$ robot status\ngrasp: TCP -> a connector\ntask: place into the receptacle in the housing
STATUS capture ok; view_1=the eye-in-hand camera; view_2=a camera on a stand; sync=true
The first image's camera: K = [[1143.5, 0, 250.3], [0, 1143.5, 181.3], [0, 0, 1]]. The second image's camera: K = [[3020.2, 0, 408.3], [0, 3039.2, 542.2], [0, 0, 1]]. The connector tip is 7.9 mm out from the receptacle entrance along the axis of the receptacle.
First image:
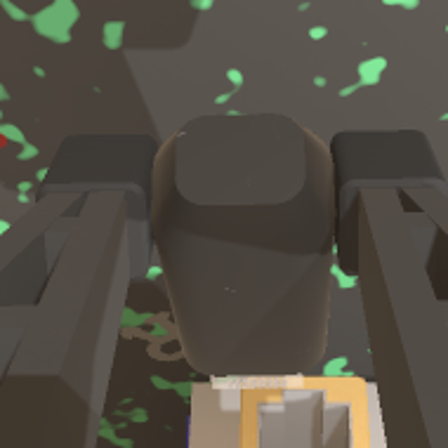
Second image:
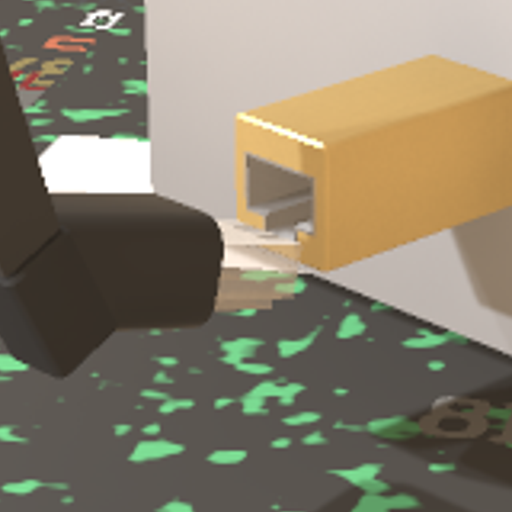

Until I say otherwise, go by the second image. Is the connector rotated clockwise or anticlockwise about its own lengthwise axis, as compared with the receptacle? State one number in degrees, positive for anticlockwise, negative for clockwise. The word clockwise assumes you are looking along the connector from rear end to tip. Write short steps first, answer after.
Across its tip, its midline runs from (260, 294) to (272, 223)
Matched to the receptacle, that would run from (259, 294) to (272, 223)
So it's rolled about 1° anticlockwise
Answer: 1
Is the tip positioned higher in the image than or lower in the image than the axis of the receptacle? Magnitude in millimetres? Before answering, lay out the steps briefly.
Tip at (266, 259), receptacle at (279, 193)
Gap along the axis ≈ 7.9 mm
Pushed straight in, it lands at (313, 242)
Its miss has a component of 57.2 px toward the bottom of the picture
Scale that way ≈ 8.22 px/mm
Offset = 57.2 / 8.22 = 7.0 mm
Answer: 7.0 mm lower
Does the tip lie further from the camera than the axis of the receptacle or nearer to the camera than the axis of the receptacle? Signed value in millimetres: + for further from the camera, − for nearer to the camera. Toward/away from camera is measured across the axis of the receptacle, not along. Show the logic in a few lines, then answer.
The second image: tip at (266, 259), receptacle at (279, 193)
The first image: tip at (257, 364), receptacle at (304, 427)
Let g be the gap along the axis, d the offset away from the second image's camera, and s the offset downward in the second image
s ≈ 7.0 mm
In the second image it looks 4.0 mm out along the axis: 0.78 g + 0.62 d - 0.01 s = 4.0
In the first image it looks -6.3 mm across the axis (right is positive): 0.87 d - 0.5 s = -6.3
Solving: g = 7.8 mm, d = -3.2 mm
Answer: -3.2
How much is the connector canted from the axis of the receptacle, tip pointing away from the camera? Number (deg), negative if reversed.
8
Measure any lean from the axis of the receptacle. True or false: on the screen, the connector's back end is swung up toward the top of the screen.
True
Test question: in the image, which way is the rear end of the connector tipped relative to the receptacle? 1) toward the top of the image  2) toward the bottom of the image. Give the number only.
1
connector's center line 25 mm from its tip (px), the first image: (251, 289)
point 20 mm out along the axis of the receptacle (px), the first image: (306, 338)
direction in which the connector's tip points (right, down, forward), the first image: [0.03, 0.48, 0.88]
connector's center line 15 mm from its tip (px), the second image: (174, 260)
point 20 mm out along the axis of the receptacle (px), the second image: (155, 235)
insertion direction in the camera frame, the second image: [0.72, -0.32, 0.62]
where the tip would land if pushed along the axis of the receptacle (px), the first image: (258, 397)
